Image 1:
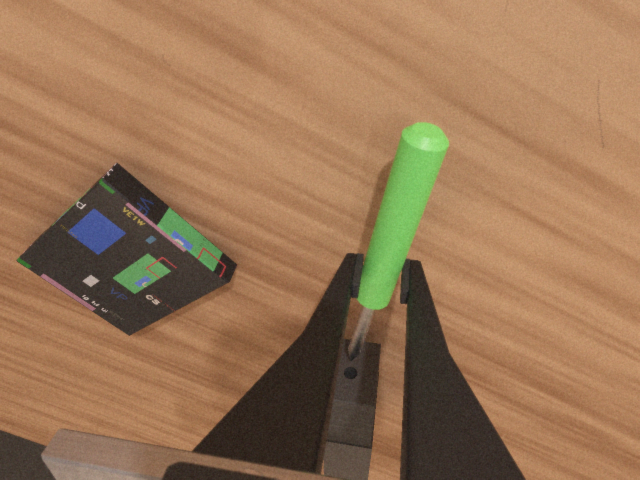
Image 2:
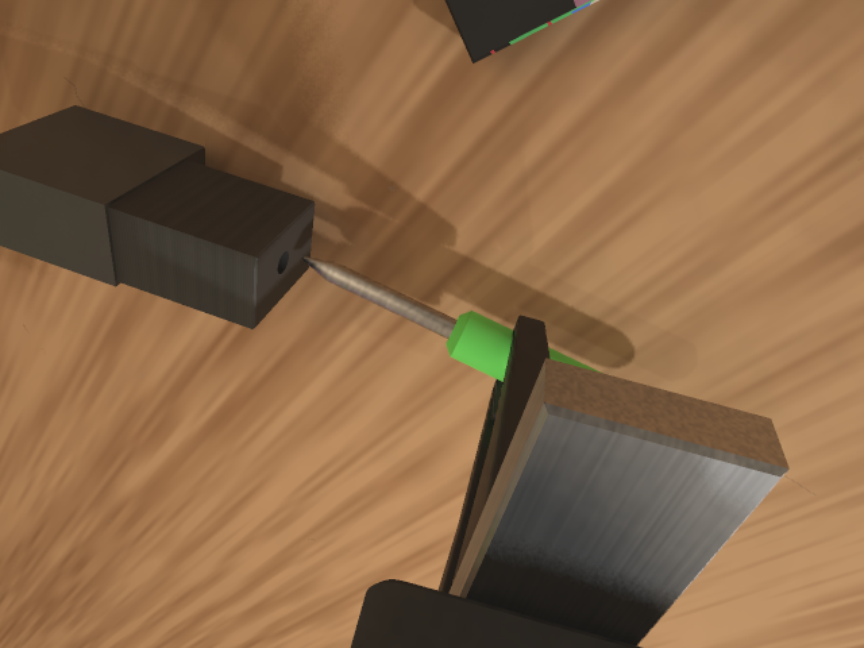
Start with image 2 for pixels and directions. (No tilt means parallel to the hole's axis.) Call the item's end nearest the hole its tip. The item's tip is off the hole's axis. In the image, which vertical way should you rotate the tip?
Down
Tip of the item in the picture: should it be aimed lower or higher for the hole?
lower
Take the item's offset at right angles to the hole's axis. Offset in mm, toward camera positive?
-2.5 mm
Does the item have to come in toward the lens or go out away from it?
in
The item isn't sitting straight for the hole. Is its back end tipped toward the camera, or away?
Away
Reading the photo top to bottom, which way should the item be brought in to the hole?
Toward the bottom
